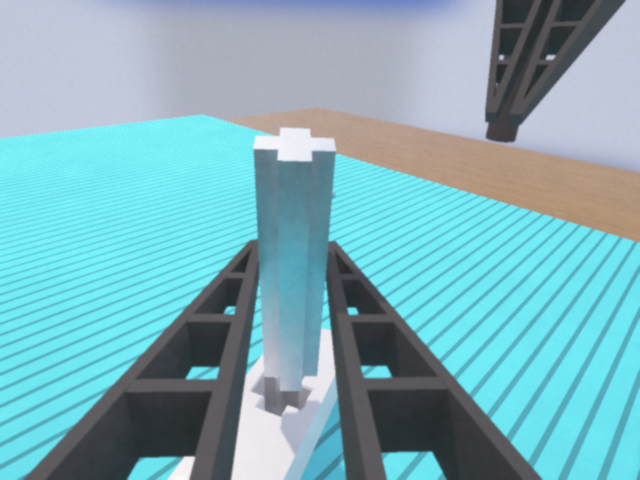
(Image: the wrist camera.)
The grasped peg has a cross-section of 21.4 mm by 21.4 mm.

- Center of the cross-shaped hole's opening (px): [281, 390]
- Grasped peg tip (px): [291, 367]
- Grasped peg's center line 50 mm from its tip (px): [292, 276]
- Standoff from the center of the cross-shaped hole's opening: 18.8 mm
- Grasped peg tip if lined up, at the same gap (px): [281, 358]
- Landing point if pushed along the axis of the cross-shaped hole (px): [291, 399]

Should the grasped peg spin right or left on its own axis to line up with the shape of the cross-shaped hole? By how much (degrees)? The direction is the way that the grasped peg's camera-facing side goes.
Left, 25°

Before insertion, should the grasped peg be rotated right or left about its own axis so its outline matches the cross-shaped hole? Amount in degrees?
Left, 25°

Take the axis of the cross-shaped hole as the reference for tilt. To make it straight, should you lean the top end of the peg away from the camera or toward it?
away

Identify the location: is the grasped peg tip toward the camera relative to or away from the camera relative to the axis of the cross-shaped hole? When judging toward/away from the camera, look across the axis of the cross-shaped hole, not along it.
Toward

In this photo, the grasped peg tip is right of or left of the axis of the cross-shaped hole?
Right

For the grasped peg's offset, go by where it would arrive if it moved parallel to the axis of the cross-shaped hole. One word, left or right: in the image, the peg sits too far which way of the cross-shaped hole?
right

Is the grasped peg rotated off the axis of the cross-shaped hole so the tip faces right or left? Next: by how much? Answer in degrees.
Left, 1°
